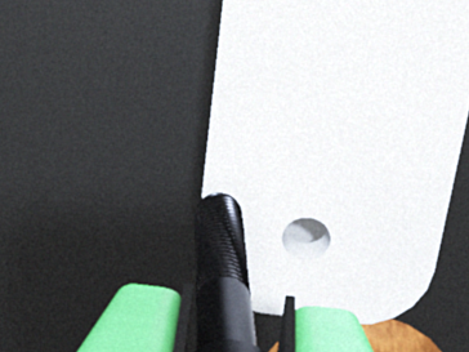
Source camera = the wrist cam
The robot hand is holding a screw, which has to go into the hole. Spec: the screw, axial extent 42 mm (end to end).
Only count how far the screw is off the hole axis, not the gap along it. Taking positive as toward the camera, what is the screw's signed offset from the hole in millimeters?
+14 mm
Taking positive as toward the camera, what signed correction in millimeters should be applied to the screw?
-14 mm
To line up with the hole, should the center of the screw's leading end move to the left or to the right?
right
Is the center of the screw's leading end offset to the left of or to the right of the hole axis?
left
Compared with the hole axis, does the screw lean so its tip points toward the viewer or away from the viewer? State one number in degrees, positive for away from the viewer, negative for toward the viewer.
4
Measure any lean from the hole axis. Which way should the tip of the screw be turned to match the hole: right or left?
Right
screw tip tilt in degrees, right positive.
-5
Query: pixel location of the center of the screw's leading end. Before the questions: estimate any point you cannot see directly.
[218, 213]
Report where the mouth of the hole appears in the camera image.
[306, 238]
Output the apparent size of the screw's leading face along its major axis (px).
47 px
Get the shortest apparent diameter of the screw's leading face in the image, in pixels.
42 px
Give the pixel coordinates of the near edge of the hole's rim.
[307, 217]
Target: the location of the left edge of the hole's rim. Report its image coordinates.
[281, 237]
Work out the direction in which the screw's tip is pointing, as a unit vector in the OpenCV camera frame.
[0.00, -0.35, 0.94]
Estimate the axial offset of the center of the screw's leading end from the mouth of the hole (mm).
20 mm
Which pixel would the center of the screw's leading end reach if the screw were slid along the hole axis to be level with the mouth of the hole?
[226, 145]
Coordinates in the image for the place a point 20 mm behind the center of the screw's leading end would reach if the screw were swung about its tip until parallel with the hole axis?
[208, 300]
